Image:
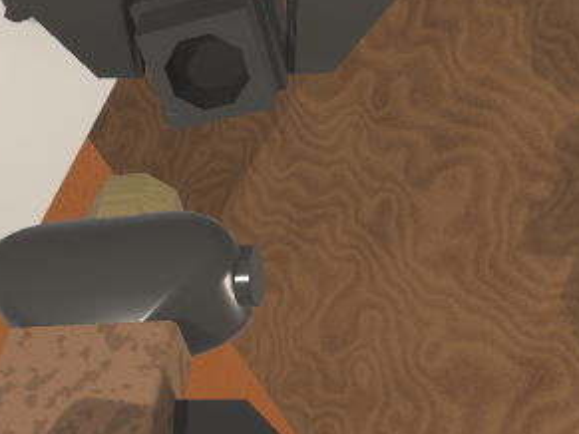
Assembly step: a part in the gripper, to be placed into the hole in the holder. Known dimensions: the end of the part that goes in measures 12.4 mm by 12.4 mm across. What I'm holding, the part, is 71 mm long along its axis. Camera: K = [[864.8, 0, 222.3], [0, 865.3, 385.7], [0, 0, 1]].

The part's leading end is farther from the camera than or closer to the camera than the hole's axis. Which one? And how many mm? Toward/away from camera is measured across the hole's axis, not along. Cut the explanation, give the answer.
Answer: Farther, 1.3 mm
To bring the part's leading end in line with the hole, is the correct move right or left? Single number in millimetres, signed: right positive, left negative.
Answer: 6.6
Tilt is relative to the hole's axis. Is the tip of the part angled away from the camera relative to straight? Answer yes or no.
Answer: no
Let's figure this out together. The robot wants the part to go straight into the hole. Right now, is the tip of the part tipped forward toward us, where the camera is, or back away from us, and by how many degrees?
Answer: Forward toward us, 2 degrees.
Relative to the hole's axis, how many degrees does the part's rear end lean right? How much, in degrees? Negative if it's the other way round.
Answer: -4
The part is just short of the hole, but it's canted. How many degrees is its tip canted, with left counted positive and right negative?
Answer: -4°
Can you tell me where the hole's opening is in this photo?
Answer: [206, 73]
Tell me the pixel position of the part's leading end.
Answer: [141, 206]
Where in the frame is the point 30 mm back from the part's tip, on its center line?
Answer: [91, 375]
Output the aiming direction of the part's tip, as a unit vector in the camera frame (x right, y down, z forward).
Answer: [0.15, -0.80, 0.58]
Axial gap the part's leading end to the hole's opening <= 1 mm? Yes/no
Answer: No
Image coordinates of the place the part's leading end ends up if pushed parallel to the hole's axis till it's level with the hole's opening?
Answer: [166, 72]
